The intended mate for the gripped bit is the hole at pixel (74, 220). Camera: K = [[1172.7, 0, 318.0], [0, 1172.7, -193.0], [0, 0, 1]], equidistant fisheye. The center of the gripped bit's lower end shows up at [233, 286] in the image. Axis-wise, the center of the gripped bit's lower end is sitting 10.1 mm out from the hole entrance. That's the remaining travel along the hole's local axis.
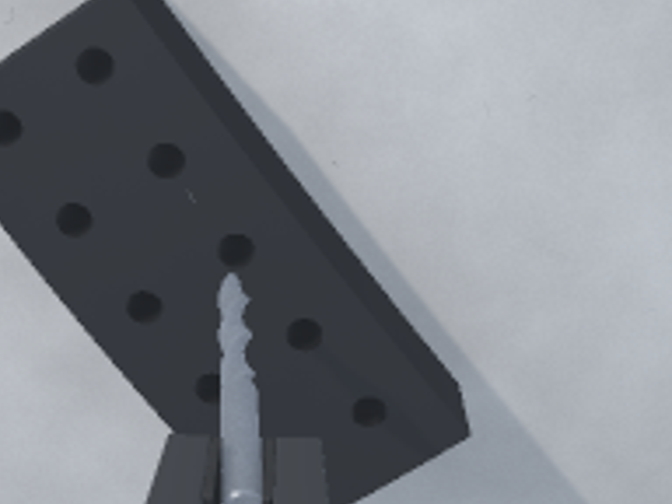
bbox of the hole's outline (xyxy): [55, 203, 92, 237]
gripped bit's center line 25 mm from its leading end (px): [236, 346]
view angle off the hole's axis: 25 degrees
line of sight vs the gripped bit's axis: 25 degrees
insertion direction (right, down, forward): [0.00, -0.03, 1.00]
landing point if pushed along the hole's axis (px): [236, 265]
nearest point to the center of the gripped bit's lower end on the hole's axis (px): [64, 239]
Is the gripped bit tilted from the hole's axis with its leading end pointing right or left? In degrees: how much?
4 degrees left
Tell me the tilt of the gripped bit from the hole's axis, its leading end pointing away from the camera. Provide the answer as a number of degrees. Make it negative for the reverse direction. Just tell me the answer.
2
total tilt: 5 degrees
